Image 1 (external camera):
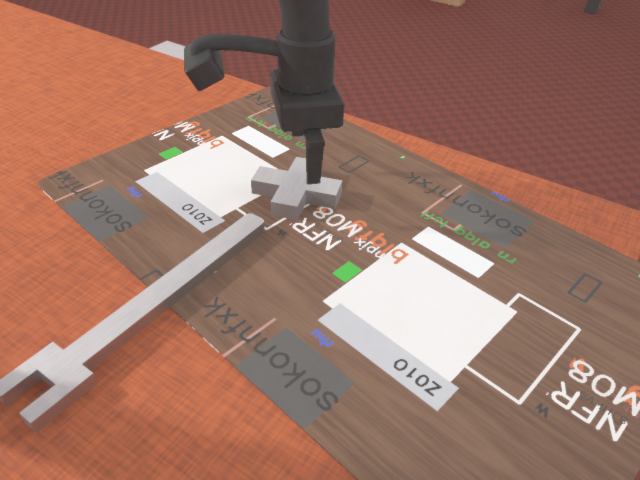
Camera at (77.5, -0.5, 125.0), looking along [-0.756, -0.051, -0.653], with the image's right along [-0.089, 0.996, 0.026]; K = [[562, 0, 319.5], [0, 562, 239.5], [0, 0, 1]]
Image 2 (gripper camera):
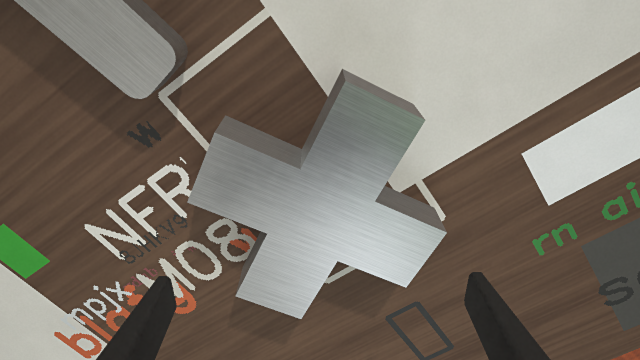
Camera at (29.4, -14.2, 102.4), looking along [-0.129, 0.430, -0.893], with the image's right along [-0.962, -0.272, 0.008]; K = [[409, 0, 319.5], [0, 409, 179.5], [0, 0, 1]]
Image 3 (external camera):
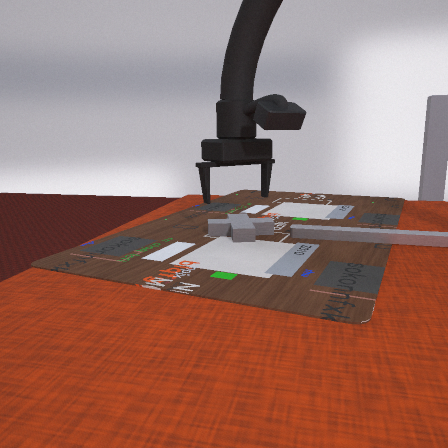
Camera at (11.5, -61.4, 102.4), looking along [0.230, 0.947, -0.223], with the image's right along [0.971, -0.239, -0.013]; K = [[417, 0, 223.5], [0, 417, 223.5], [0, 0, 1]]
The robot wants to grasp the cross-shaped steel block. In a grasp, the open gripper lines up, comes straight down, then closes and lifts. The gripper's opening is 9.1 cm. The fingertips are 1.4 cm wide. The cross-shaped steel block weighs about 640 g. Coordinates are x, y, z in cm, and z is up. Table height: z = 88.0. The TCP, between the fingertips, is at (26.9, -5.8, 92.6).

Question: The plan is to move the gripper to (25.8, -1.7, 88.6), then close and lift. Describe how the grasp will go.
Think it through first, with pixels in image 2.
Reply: Open fingertips: (216, 303) and (420, 301)
Their height above the table: 0.6 cm
Way in: clear.
The fingers overlap it by 1.2 cm from their tips.
They only catch its edge, so the first finger pushes it aside.
Answer: A finger catches its edge, and pushes it aside.

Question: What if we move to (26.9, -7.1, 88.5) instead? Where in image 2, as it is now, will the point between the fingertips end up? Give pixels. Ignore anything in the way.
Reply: (328, 190)

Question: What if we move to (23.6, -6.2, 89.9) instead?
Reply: (407, 251)
